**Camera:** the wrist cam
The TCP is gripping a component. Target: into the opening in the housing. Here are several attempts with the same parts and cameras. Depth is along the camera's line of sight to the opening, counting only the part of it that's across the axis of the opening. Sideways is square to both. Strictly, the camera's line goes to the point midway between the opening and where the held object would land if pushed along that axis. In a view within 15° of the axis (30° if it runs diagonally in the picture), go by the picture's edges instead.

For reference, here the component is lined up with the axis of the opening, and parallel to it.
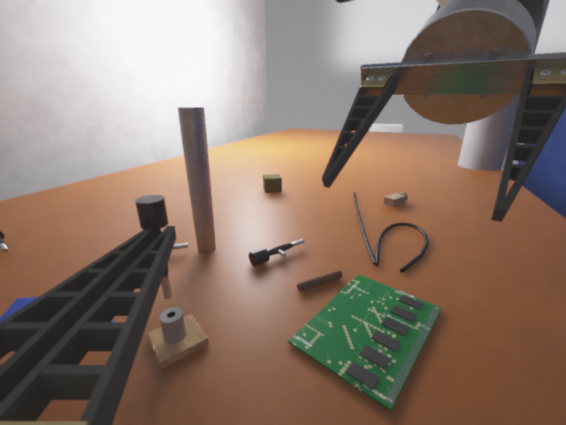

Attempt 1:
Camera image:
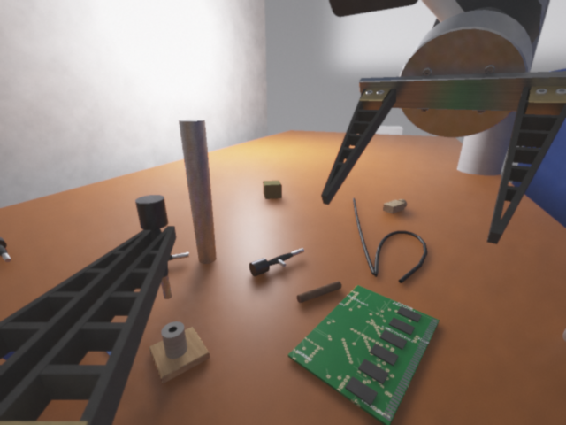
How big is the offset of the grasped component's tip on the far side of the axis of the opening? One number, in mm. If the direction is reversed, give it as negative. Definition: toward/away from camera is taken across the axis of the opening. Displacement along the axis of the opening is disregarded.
1.0
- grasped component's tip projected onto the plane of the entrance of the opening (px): [173, 327]

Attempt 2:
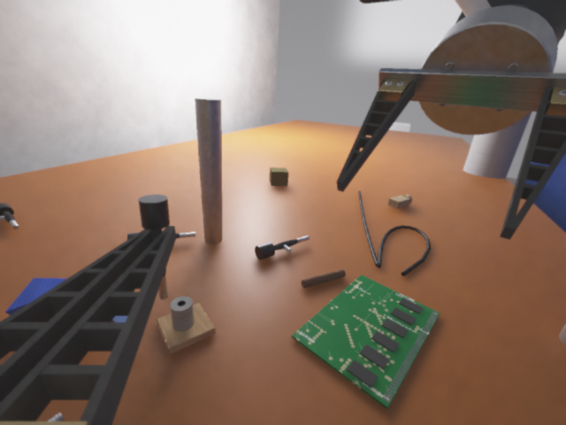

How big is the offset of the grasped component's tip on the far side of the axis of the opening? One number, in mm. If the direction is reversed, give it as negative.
-3.9
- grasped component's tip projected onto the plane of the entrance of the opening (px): [165, 311]

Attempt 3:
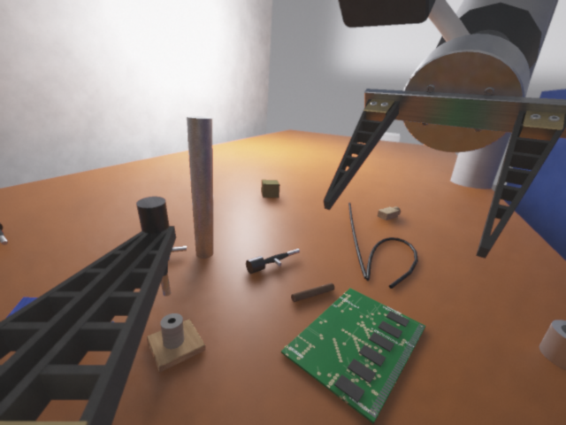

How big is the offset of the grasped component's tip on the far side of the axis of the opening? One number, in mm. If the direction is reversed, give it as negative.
-0.9
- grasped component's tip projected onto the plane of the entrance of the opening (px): [169, 322]

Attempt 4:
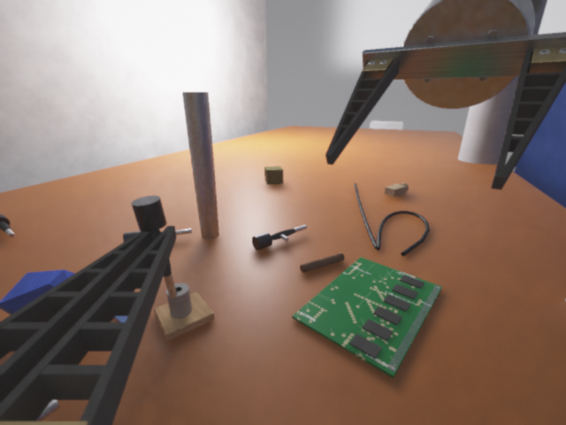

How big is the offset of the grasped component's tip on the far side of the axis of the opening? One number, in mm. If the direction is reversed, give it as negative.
-5.4
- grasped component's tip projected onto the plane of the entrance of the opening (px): [173, 296]

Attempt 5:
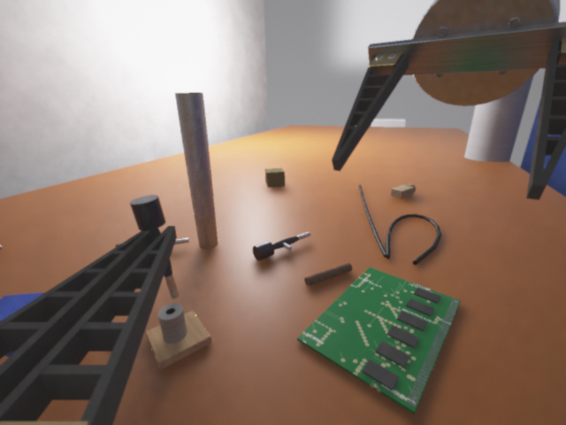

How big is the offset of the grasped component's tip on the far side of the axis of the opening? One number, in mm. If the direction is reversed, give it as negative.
8.2
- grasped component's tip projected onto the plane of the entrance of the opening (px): [175, 299]

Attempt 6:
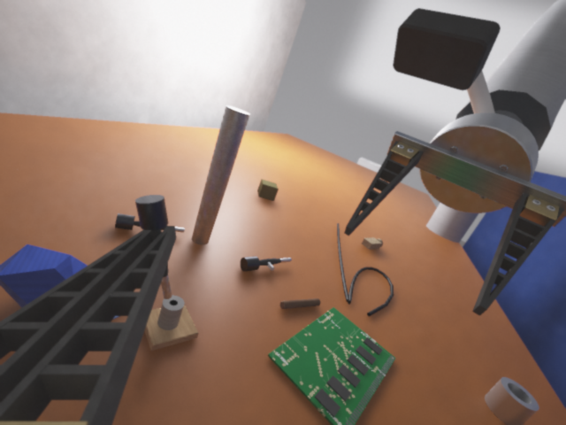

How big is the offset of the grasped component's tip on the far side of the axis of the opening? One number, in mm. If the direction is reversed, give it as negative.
-8.6
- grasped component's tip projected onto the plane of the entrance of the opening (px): [163, 313]

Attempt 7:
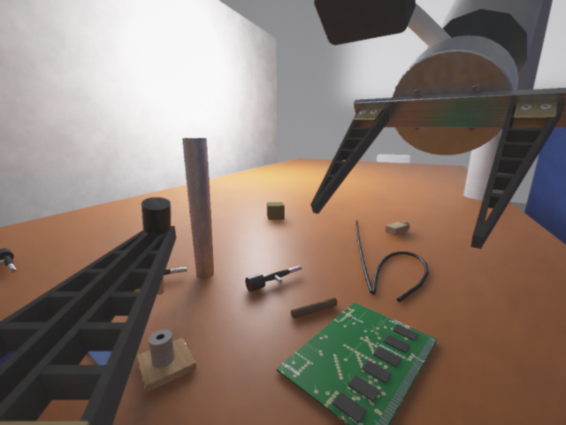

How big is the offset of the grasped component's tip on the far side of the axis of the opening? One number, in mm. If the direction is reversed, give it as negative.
4.4
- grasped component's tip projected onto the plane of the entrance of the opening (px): [164, 330]
